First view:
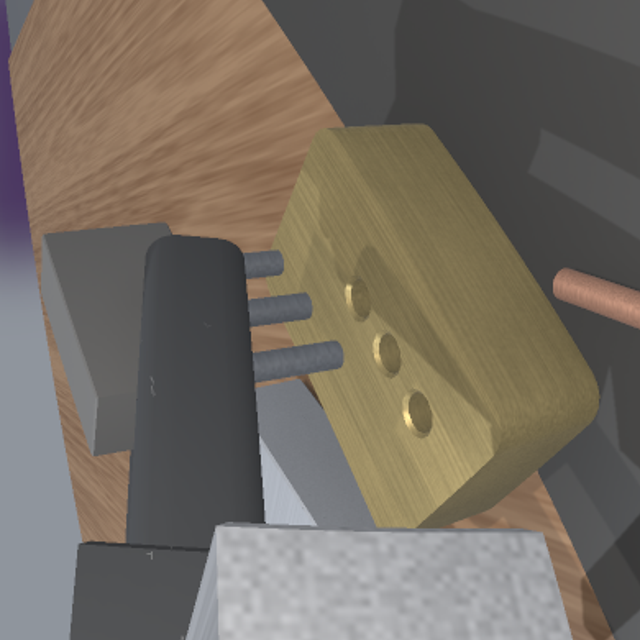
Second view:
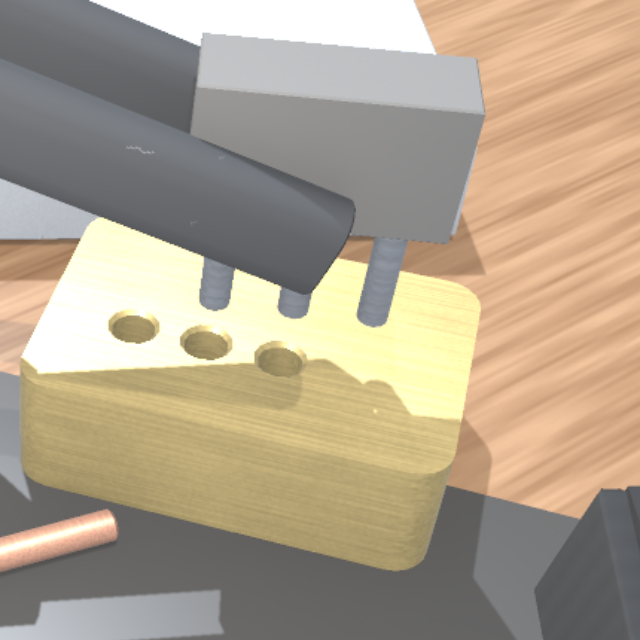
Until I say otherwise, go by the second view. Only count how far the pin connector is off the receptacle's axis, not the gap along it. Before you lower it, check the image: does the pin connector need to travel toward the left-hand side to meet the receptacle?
Yes
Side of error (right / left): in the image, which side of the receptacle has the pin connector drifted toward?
Right
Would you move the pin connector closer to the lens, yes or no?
No
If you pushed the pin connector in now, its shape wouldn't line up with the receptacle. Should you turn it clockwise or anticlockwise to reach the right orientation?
Turn it clockwise.
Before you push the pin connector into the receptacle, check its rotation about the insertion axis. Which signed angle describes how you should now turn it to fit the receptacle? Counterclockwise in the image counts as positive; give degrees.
-11°
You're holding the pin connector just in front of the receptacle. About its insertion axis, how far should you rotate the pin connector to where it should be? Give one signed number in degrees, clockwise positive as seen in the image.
+11°
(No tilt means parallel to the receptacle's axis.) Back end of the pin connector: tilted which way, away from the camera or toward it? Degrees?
Toward the camera, 2°
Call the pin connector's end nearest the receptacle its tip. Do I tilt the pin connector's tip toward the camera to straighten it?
Yes.
